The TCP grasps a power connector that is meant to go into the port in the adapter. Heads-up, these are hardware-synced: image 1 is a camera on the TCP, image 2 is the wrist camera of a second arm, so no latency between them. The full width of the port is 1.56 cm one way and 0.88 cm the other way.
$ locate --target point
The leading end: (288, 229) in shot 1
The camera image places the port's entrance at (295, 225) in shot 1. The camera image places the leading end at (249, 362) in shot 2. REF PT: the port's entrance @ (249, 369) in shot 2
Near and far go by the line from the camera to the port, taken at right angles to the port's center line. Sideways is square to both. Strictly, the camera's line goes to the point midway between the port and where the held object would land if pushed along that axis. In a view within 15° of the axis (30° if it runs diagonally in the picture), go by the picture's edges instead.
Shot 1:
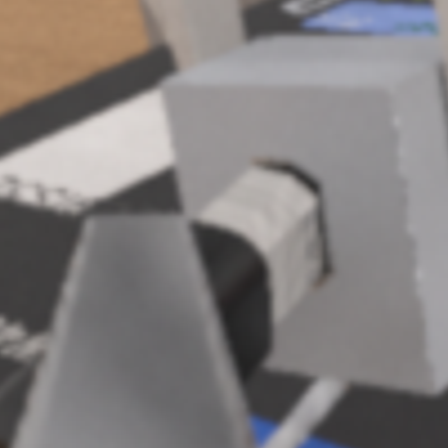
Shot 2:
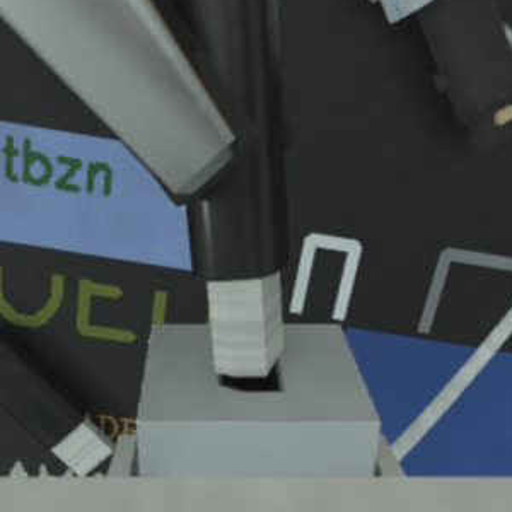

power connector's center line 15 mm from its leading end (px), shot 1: (223, 294)
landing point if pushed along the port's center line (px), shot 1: (294, 225)
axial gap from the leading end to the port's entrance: 1.3 mm
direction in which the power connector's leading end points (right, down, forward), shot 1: [0.52, -0.52, 0.68]
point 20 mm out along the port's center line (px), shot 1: (187, 287)
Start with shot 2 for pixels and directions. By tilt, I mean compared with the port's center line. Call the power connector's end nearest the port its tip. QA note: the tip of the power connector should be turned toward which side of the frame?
Left
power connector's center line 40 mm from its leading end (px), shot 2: (229, 83)
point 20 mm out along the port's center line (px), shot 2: (253, 244)
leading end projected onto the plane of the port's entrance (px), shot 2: (249, 370)
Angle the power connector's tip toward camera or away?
away
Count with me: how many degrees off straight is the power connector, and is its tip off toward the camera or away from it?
8 degrees, toward the camera.
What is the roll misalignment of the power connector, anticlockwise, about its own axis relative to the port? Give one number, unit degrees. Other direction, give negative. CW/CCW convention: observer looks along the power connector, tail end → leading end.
-14
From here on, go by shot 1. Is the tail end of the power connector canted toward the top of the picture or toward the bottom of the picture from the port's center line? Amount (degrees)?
down, 10 degrees
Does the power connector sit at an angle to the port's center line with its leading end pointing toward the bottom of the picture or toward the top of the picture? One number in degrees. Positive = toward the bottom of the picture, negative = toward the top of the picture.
-10
